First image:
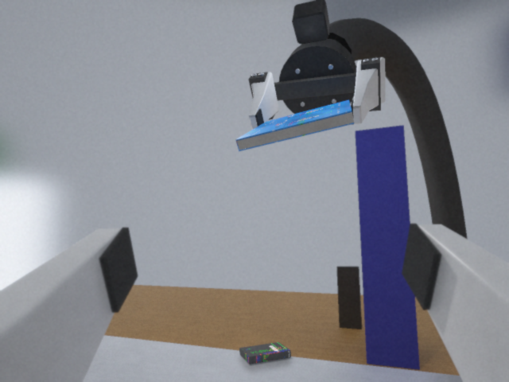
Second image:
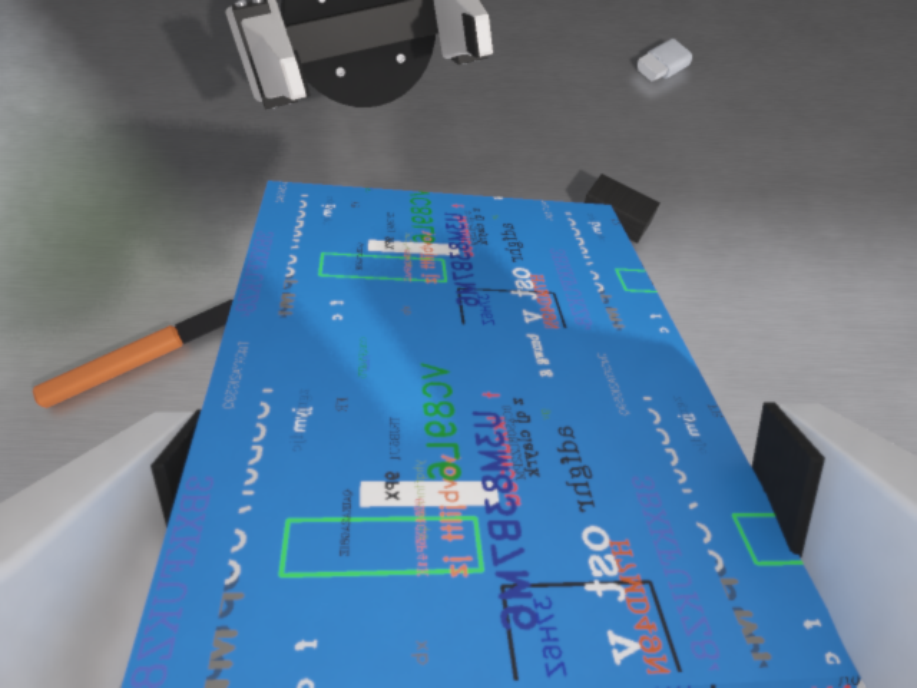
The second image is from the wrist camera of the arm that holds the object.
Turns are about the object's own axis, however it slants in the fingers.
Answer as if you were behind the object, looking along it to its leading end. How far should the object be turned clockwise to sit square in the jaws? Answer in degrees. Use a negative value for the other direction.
-9
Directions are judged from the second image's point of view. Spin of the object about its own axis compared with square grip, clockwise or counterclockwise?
Clockwise
